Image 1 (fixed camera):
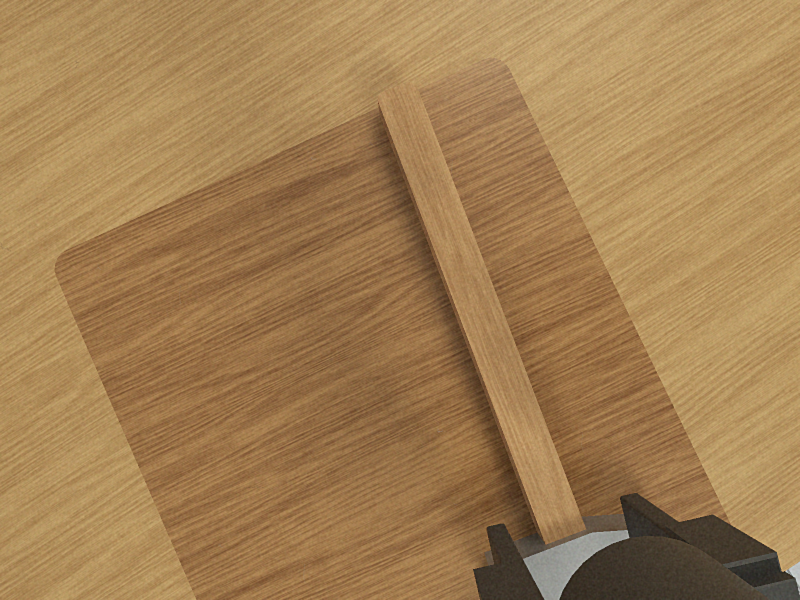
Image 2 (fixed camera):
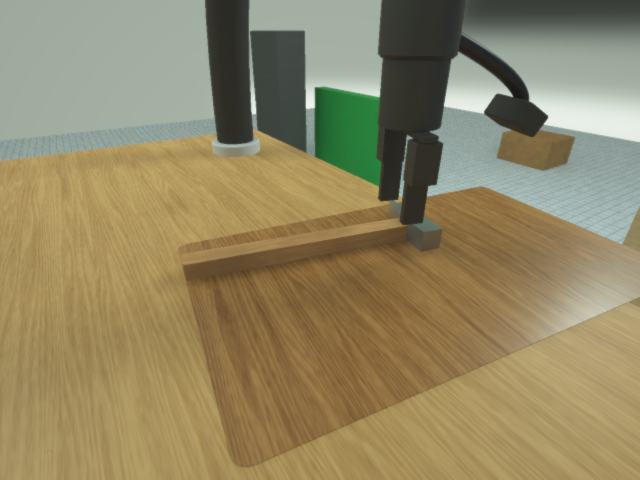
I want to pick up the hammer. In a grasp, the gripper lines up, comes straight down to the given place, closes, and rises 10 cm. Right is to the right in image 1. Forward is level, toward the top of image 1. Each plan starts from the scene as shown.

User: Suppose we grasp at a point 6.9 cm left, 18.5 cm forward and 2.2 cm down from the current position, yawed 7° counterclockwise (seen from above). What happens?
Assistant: It swings in the fingers, since they grip too far from its center of mass.

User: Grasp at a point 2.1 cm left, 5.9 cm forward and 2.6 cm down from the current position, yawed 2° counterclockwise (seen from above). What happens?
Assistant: It's held firmly, and lifts cleanly.

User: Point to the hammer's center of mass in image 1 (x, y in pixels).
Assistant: (551, 520)

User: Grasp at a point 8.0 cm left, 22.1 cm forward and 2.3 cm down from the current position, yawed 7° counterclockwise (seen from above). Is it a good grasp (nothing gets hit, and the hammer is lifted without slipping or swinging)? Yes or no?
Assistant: No

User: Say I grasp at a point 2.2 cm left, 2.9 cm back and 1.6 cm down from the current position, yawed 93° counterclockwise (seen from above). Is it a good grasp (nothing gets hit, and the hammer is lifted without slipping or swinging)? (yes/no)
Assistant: yes

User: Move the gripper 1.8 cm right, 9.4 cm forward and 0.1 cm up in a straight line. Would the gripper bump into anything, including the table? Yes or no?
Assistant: No

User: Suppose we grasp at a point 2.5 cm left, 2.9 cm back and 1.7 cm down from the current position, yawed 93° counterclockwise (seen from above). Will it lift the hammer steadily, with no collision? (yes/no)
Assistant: yes

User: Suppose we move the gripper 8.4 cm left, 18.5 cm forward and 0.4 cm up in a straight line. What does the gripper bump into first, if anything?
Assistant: Nothing

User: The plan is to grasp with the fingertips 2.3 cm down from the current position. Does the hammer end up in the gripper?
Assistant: No

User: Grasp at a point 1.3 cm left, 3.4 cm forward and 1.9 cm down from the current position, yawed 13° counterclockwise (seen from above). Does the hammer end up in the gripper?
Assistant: Yes.
